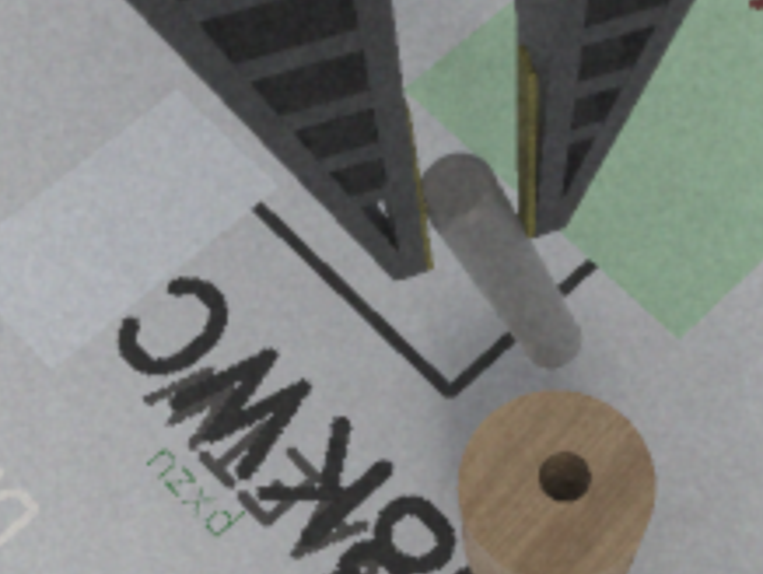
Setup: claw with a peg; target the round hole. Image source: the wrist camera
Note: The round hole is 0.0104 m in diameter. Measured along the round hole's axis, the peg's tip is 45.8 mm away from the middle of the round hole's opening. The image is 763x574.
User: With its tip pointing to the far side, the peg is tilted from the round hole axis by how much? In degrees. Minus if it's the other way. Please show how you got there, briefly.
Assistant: Tip at (553, 341)
50 mm back along its center line: (483, 232)
If it were straight, that would be at (566, 203)
The difference has a component of 34.5 px to the near side
At about 6.75 px/mm, that's 34.5 / 6.75 = 5.1 mm
Its back end leans asin(5.1 / 50) = 6° that way, so its tip points to the far side
Final answer: +6
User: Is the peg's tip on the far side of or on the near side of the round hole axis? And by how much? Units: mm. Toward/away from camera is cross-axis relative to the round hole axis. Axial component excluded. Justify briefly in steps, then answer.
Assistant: Tip at (553, 341), round hole at (564, 476)
Gap along the axis ≈ 45.8 mm
Pushed straight in, it lands at (545, 427)
Its miss has a component of 47.0 px to the far side
Scale that way ≈ 4.87 px/mm
Offset = 47.0 / 4.87 = 9.7 mm
Final answer: Far side, 9.7 mm
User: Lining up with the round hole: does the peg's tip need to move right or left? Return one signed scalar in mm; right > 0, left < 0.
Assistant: +5.0
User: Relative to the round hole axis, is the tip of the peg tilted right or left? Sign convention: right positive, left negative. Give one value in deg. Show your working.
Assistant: Tip at (553, 341)
50 mm back along its center line: (483, 232)
If it were straight, that would be at (566, 203)
The difference has a component of 78.6 px left
At about 7.52 px/mm, that's 78.6 / 7.52 = 10.5 mm
Its back end leans asin(10.5 / 50) = 12° that way, so its tip points right
Final answer: +12
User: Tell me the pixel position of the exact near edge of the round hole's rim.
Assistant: (561, 502)
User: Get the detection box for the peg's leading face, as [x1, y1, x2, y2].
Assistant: [530, 319, 576, 364]
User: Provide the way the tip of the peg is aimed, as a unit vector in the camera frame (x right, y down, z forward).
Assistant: [0.16, 0.28, 0.95]
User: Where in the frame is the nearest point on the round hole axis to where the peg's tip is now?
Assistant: (576, 399)
